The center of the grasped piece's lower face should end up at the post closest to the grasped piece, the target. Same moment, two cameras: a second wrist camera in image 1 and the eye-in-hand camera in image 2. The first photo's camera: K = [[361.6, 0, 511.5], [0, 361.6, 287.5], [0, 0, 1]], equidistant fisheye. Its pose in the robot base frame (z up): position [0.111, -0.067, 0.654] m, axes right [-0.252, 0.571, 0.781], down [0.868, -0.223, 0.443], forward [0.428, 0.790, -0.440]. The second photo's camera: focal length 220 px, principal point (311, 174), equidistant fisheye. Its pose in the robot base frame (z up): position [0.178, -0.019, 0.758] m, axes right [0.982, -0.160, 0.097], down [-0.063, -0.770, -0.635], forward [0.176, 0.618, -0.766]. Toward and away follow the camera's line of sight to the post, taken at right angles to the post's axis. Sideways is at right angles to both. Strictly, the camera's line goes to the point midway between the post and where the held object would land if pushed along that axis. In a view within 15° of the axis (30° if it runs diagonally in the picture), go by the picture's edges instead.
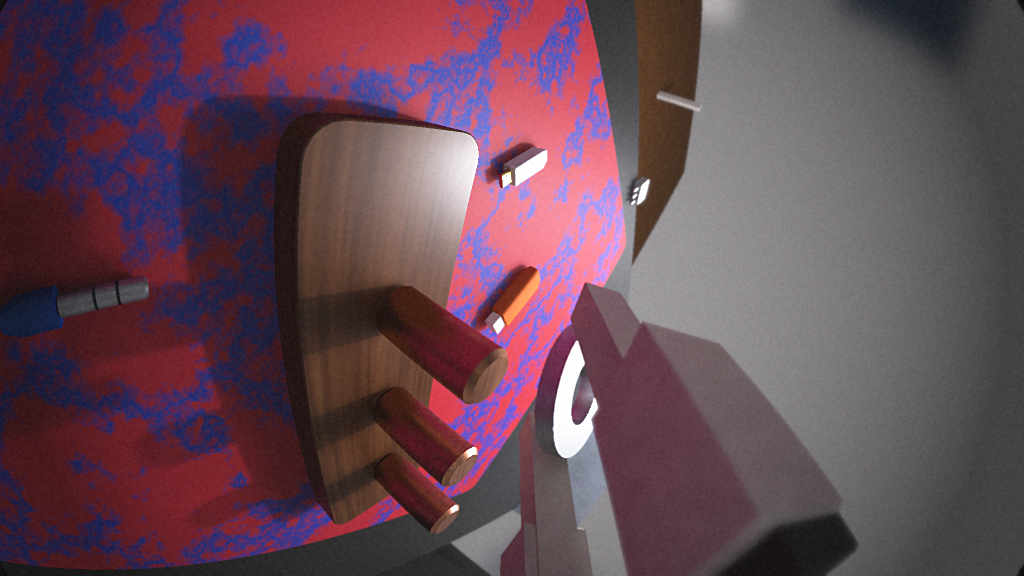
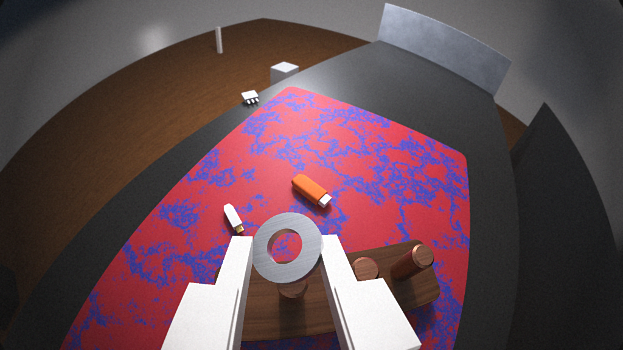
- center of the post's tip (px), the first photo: (490, 380)
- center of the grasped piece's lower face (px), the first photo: (567, 388)
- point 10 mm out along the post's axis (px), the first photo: (516, 398)
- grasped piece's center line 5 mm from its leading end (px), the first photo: (581, 391)
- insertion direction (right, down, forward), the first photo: [-0.78, -0.44, 0.44]
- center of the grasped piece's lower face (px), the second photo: (288, 249)
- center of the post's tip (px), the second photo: (292, 281)
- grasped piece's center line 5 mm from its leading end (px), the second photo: (285, 246)
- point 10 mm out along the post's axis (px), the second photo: (292, 278)
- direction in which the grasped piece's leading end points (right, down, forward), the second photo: [0.28, 0.59, 0.76]
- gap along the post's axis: 19 mm
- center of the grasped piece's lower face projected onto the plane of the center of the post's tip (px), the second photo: (288, 258)
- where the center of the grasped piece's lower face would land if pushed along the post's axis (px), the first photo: (520, 358)
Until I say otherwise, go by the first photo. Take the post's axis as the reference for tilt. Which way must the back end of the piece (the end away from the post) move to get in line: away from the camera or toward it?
Away from the camera
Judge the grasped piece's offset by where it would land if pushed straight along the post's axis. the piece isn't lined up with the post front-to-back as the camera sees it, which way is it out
back, away from the camera
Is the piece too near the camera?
No
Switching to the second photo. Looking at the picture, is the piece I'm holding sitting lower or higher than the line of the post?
higher
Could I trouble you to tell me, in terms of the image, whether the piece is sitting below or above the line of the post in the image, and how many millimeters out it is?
Above, 16 mm
